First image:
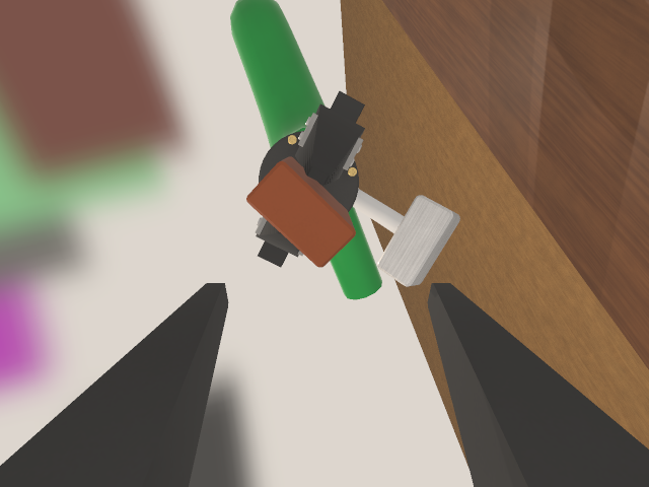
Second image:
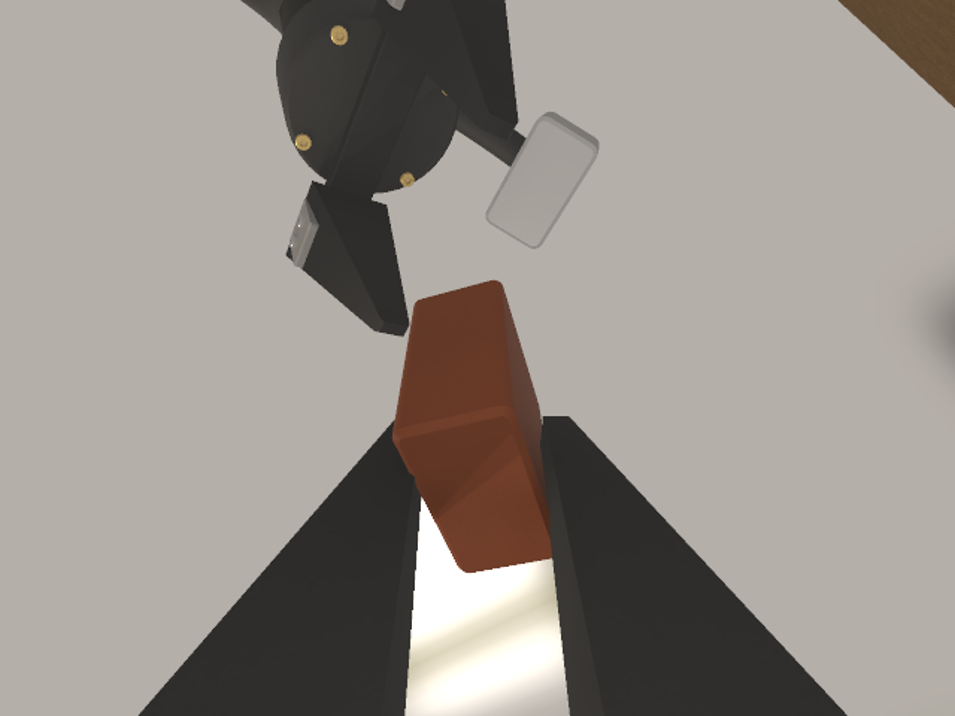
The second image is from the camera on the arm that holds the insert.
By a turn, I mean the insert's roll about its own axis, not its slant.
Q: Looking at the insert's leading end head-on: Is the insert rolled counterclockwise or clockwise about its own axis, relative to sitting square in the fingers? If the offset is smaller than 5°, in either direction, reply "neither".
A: Clockwise
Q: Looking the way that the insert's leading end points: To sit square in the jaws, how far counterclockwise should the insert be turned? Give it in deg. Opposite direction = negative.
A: -17
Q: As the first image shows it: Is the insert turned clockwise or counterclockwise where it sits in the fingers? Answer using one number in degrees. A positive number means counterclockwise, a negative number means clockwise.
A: -17
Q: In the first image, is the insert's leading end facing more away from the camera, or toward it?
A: Toward
